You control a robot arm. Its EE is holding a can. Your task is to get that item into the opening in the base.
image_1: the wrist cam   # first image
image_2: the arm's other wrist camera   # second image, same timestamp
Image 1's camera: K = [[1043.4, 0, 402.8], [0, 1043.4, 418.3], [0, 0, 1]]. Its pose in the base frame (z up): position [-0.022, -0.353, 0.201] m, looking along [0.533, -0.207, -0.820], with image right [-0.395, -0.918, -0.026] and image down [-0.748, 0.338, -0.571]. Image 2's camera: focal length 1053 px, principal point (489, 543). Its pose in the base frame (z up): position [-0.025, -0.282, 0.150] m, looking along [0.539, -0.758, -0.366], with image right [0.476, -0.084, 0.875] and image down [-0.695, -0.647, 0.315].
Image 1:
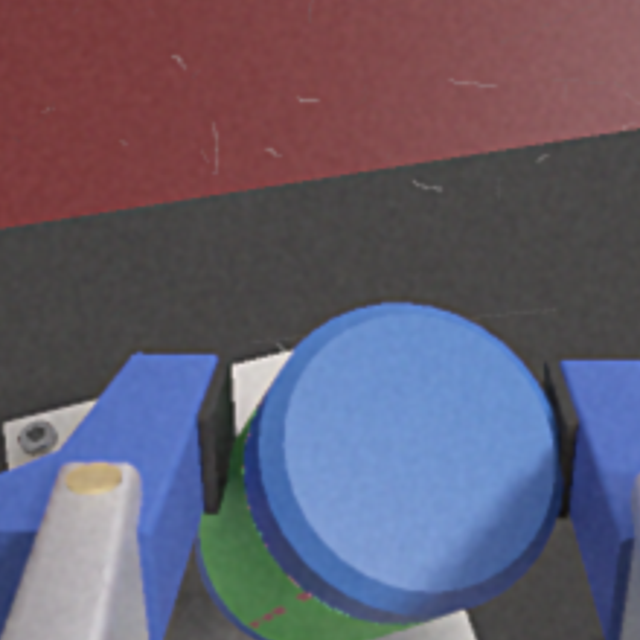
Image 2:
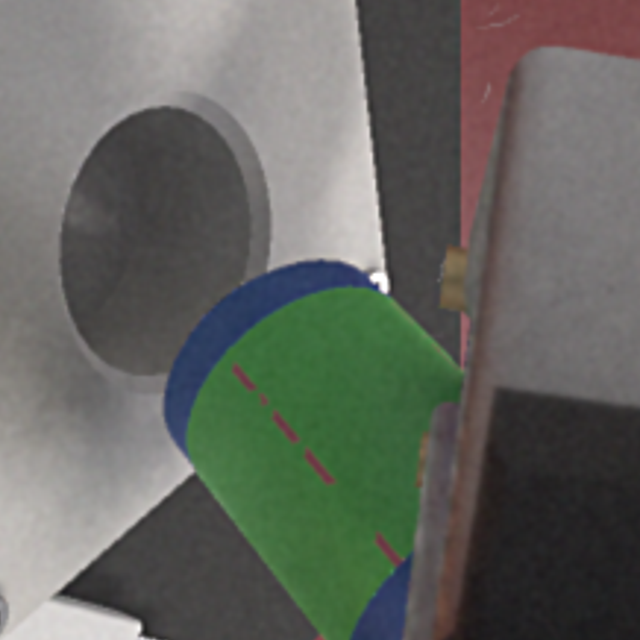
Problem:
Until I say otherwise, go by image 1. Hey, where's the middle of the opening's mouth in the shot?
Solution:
(247, 590)

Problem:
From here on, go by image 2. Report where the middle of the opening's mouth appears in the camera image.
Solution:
(177, 250)

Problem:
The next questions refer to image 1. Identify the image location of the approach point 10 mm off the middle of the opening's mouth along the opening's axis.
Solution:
(236, 560)

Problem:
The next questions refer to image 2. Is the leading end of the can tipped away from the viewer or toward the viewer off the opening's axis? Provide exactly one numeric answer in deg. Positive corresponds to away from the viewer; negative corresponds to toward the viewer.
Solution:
8.6

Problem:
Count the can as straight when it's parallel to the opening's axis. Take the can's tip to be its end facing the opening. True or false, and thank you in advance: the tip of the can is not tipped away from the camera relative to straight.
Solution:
False

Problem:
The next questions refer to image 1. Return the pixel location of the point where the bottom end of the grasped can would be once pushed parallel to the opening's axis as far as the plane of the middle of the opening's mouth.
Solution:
(316, 585)

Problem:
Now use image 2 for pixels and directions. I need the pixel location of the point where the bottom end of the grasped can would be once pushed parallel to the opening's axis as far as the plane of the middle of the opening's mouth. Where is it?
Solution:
(183, 330)

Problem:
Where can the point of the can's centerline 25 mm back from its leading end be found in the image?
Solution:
(387, 491)

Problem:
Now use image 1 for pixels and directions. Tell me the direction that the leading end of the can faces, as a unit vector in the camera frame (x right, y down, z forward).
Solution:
[-0.31, 0.28, 0.91]

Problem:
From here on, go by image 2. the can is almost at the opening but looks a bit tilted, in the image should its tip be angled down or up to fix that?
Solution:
its tip should be angled down.

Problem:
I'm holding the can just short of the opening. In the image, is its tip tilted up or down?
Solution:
Up

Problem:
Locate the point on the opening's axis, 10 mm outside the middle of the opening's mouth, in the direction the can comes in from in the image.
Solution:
(240, 268)

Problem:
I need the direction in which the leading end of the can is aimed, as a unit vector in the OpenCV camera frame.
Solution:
[-0.61, -0.68, 0.39]

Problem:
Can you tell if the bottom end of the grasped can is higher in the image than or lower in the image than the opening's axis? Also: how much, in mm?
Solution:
Lower, 10 mm

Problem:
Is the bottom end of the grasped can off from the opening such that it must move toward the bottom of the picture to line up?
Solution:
No

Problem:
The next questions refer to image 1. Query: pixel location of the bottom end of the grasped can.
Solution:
(306, 540)

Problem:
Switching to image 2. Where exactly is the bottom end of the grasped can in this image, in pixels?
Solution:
(272, 358)

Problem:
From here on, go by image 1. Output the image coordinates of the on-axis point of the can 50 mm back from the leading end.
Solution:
(422, 449)

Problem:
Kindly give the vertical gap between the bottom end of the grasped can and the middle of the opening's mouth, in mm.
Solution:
15 mm

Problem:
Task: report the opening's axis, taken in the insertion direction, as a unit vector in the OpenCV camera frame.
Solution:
[0.03, 0.57, 0.82]

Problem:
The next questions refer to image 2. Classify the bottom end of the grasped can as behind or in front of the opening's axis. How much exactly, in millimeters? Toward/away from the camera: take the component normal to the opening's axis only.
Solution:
Behind, 5 mm

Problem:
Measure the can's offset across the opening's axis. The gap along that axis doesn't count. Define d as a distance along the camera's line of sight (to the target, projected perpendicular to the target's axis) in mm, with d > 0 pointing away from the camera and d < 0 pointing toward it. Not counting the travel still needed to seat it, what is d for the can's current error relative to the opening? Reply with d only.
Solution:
5
